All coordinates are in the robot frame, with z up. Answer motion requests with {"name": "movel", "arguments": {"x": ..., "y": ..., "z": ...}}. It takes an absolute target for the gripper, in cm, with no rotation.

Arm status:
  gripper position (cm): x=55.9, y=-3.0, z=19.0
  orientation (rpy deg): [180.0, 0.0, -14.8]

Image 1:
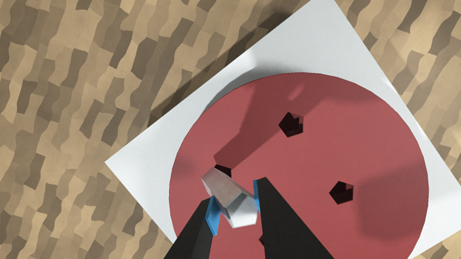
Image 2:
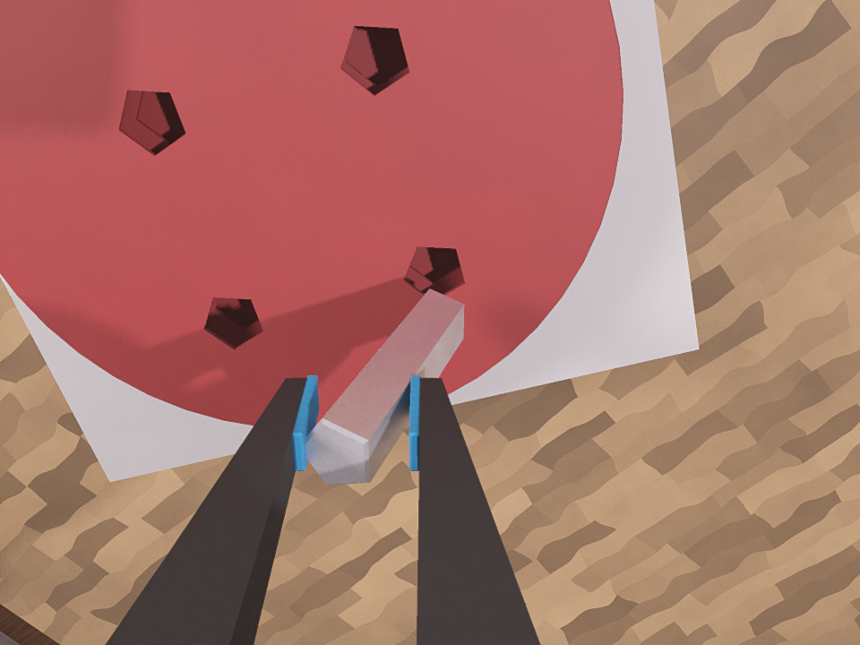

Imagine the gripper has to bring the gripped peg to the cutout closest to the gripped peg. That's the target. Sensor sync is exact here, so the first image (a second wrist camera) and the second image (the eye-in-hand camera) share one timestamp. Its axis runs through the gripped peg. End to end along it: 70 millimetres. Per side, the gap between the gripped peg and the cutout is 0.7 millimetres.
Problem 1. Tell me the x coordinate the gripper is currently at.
55.9

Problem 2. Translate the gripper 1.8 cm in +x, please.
{"name": "movel", "arguments": {"x": 57.7, "y": -3.0, "z": 19.0}}
